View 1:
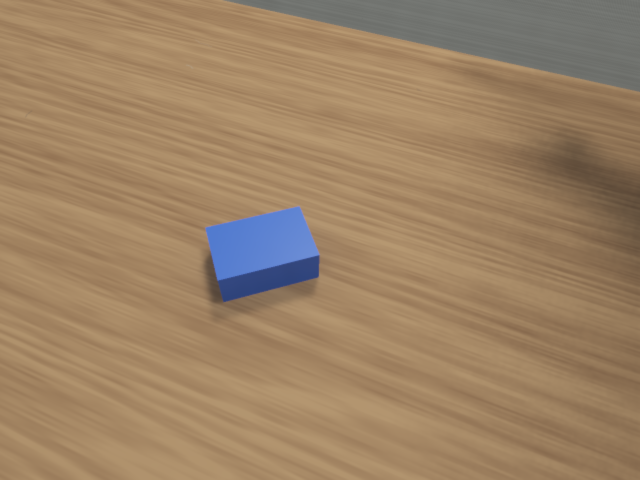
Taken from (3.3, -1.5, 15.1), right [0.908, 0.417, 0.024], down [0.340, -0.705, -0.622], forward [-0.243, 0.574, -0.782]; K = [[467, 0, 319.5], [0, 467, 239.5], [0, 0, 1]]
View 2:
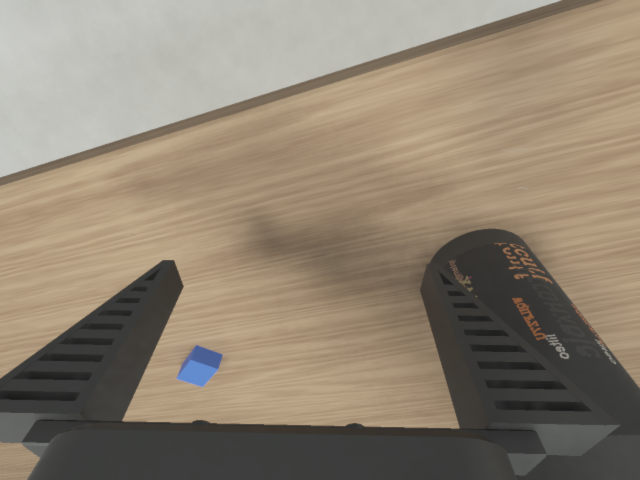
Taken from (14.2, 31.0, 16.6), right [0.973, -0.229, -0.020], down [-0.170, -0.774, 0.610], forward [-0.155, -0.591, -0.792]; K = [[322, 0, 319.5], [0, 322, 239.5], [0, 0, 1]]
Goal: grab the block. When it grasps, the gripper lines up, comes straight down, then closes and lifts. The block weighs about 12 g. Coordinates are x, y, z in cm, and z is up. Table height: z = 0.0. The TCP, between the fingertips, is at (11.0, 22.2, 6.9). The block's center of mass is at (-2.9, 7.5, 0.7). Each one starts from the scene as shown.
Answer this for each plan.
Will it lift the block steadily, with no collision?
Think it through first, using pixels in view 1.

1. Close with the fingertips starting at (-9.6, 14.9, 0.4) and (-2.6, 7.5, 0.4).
Open fingertips: (218, 107) and (269, 258)
Their height above the table: 0.4 cm
Way in: a finger hits the block at (248, 248).
Answer: No

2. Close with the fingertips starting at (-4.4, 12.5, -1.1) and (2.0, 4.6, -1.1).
Open fingertips: (288, 190) and (346, 390)
Their height above the table: -1.1 cm
Way in: a finger hits the table at (374, 386).
Answer: No

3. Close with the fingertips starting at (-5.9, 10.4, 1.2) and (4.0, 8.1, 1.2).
Open fingertips: (233, 172) and (444, 300)
Their height above the table: 1.2 cm
Way in: clear.
The fingers overlap it by 0.2 cm from their tips.
They meet a corner or a slope.
That's too steep for friction to hold.
Answer: No

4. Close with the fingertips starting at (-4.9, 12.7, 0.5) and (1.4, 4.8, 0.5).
Open fingertips: (279, 160) and (336, 360)
Their height above the table: 0.5 cm
Way in: clear.
The fingers overlap it by 1.0 cm from their tips.
Width at the pads: 2.5 cm
Once gripped, the pads press on it head-on.
Weight: about 12 g
Center of mass: (262, 252), 1.6 cm horizontally from the middle of where it's gripped
The pads can hold that.
Answer: Yes

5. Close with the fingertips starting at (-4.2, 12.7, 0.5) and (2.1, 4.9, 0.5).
Open fingertips: (292, 162) and (356, 366)
Their height above the table: 0.5 cm
Way in: clear.
The fingers overlap it by 0.9 cm from their tips.
Width at the pads: 2.5 cm
Once gripped, the pads press on it head-on.
Weight: about 12 g
Center of mass: (262, 252), 1.8 cm horizontally from the middle of where it's gripped
The pads can hold that.
Answer: Yes

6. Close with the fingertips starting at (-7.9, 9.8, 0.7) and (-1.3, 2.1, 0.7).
Open fingertips: (188, 174) and (222, 394)
Their height above the table: 0.7 cm
Way in: clear.
The fingers overlap it by 0.7 cm from their tips.
Width at the pads: 2.4 cm
Once gripped, the pads press on it head-on.
Weight: about 12 g
Center of mass: (262, 252), 1.8 cm horizontally from the middle of where it's gripped
The pads can hold that.
Answer: Yes
